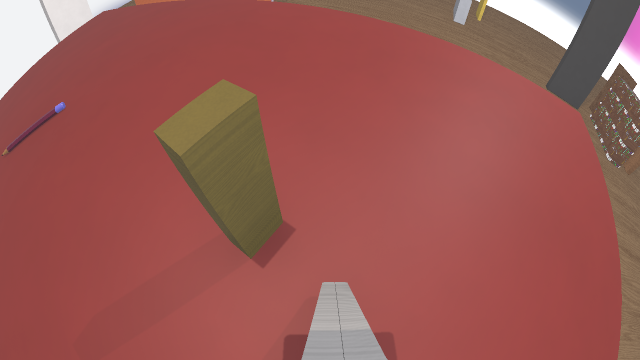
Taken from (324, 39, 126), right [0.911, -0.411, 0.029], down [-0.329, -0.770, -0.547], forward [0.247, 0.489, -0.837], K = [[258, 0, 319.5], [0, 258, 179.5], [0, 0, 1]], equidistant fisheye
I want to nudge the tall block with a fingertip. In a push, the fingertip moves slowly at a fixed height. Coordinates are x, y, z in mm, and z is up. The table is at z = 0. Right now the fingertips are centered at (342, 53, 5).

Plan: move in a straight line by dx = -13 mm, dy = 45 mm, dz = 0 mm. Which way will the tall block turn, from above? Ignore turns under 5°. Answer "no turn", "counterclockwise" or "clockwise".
counterclockwise

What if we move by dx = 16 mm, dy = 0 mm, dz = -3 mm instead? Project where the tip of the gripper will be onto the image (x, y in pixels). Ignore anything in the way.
(363, 273)
